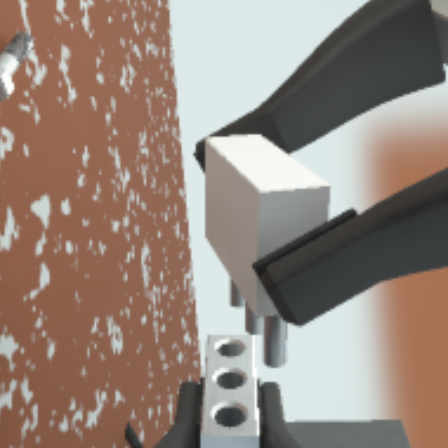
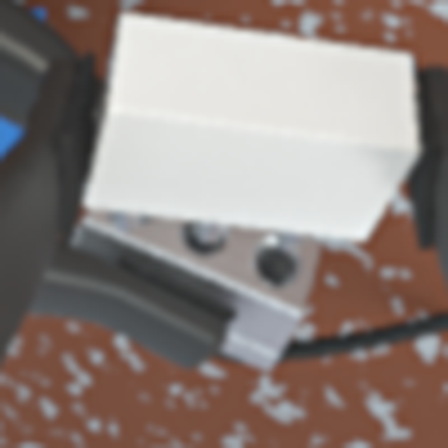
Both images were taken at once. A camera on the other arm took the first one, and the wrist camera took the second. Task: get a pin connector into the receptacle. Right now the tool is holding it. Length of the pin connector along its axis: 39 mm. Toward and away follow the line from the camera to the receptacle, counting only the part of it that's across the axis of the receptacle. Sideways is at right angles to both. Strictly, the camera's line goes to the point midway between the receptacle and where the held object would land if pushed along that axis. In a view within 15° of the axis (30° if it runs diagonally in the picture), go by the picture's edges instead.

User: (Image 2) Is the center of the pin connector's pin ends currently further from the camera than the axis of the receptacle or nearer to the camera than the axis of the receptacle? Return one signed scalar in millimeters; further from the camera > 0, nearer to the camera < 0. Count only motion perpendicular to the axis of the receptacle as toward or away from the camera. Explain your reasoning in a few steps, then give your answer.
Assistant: Image 2: leading end at x=208, y=225, receptacle at x=204, y=231
Image 1: leading end at x=255, y=329, receptacle at x=230, y=377
Let g be the gap along the axis, d the offset away from image 2's camera, and s the offset to the right in image 2
s ≈ 0.1 mm
In image 2 it looks 0.8 mm out along the axis: 0.44 g + 0.9 d = 0.8
In image 1 it looks 10.4 mm out along the axis: 0.79 g + 0.02 d + 0.61 s = 10.4
Solving: g = 13.2 mm, d = -5.6 mm
So: -5.6
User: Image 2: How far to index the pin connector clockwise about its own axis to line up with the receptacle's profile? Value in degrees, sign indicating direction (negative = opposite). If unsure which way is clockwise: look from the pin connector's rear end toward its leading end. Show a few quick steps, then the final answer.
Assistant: Across its leading end, its midline runs from x=109, y=214 to x=304, y=237
Matched to the receptacle, that would run from x=117, y=186 to x=300, y=265
So it's rolled about 17° anticlockwise
So: 17
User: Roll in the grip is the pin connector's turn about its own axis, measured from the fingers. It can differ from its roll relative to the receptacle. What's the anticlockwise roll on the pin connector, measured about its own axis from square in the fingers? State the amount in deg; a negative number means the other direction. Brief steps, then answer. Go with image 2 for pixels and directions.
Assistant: Across its leading end, its midline runs from x=109, y=214 to x=304, y=237
Square in the fingers, that would run from x=109, y=215 to x=304, y=236
So it's rolled about 1° clockwise
So: -1
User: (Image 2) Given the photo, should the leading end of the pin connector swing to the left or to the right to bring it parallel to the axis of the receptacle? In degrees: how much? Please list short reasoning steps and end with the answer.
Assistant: Leading end at x=208, y=225
30 mm back along its center line: x=251, y=119
If it were straight, that would be at x=251, y=119
The difference has a component of 0.0 px to the right
At about 8.02 px/mm, that's 0.0 / 8.02 = 0.0 mm
Its rear end leans asin(0.0 / 30) = 0° that way
So: 0°
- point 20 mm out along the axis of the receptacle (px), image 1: x=230, y=302
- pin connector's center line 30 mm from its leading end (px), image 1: x=258, y=202
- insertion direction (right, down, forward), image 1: [-0.01, 0.93, 0.37]
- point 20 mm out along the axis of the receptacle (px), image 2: x=230, y=169
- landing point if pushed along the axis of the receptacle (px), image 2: x=192, y=264
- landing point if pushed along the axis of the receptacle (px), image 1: x=253, y=378
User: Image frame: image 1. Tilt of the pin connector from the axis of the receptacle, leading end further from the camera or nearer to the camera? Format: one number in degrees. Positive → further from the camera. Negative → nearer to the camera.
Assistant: 0
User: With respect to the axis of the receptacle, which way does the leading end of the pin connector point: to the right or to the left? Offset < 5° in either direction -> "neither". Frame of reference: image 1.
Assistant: neither
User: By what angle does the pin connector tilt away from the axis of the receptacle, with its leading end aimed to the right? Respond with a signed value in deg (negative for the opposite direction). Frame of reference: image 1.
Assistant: 0
